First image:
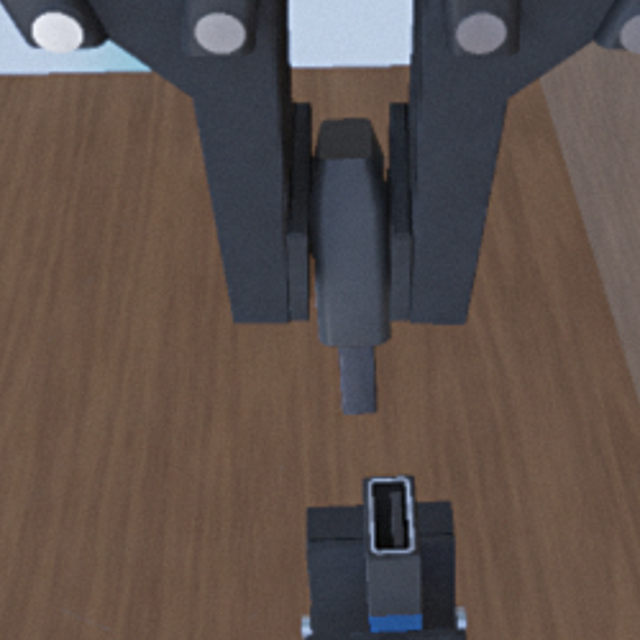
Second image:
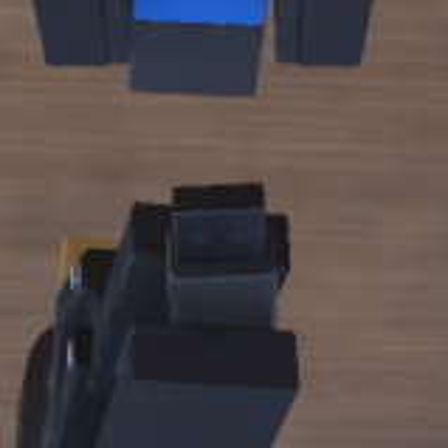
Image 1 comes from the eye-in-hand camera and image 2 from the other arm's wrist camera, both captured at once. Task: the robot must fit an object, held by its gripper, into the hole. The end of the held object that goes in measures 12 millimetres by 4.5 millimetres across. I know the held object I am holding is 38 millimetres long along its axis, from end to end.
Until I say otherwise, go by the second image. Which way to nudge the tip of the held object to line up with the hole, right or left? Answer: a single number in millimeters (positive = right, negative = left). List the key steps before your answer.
Tip at [218, 197], hole at [191, 72]
Gap along the axis ≈ 21.0 mm
Pushed straight in, it lands at [231, 94]
Its miss has a component of 42.0 px right
Scale that way ≈ 8.3 px/mm
Offset = 42.0 / 8.3 = 5.1 mm
So: -5.1
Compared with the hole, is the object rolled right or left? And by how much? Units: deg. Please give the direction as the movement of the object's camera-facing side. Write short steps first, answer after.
Across its tip, its midline runs from [172, 199] to [264, 195]
Matched to the hole, that would run from [172, 198] to [264, 196]
So it's rolled about 2° right
So: Right, 2°
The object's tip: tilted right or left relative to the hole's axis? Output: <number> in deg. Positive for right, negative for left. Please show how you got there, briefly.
Tip at [218, 197]
30 mm back along its center line: [224, 320]
If it were straight, that would be at [202, 319]
The difference has a component of 21.3 px right
At about 6.92 px/mm, that's 21.3 / 6.92 = 3.1 mm
Its back end leans asin(3.1 / 30) = 6° that way, so its tip points left
So: -6
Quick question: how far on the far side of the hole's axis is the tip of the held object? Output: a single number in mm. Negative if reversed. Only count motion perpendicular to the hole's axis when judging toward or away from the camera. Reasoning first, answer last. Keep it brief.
The second image: tip at [218, 197], hole at [191, 72]
The first image: tip at [360, 386], hole at [390, 515]
Let g be the gap along the axis, d the offset away from the second image's camera, and s the offset to the right in the second image
s ≈ 5.1 mm
In the second image it looks 15.8 mm out along the axis: 0.65 g - 0.76 d + 0.02 s = 15.8
In the first image it looks -3.4 mm across the axis (right is positive): 0.99 d - 0.11 s = -3.4
Solving: g = 20.8 mm, d = -2.9 mm
So: -2.9
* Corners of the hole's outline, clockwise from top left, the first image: [371, 481], [405, 480], [411, 549], [374, 551]
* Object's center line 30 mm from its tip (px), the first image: [348, 193]
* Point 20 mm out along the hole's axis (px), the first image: [386, 416]
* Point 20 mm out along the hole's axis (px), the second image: [182, 171]
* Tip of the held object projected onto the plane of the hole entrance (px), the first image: [366, 490]
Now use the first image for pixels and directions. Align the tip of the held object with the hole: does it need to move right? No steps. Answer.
Yes
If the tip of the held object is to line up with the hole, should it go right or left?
Right
